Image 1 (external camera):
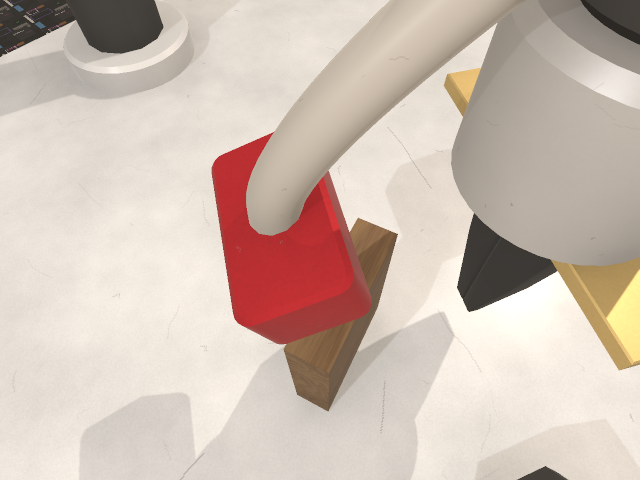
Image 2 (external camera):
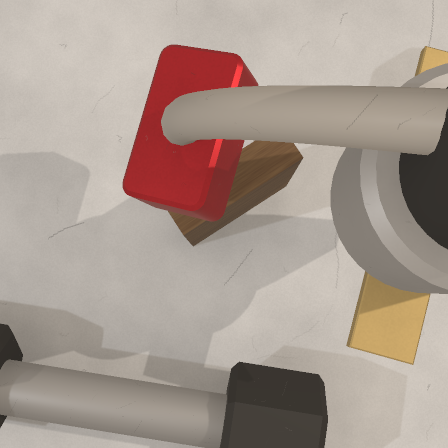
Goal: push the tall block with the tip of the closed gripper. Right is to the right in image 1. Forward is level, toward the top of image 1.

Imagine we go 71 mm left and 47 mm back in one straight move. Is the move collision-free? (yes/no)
no
